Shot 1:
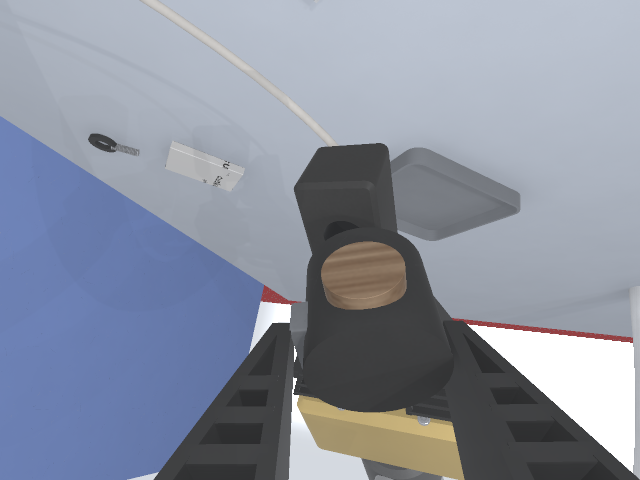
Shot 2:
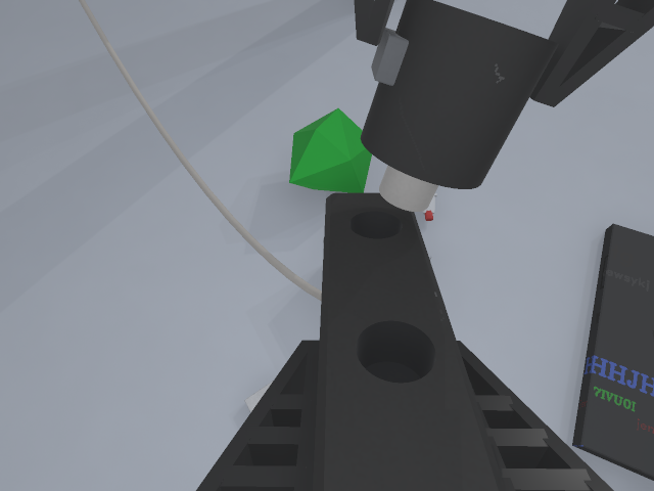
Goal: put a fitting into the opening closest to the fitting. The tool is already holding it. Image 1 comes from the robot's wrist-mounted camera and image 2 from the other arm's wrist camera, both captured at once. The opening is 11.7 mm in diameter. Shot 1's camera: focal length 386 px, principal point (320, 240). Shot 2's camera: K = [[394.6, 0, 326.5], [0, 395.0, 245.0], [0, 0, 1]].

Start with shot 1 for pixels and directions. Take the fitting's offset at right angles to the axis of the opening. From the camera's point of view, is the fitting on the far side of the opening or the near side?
The near side
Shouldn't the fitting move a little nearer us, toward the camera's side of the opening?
No
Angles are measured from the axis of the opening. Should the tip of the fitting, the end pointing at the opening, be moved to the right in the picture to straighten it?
Yes
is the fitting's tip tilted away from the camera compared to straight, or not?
yes
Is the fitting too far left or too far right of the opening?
right
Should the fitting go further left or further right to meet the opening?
left
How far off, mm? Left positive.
-4.6 mm
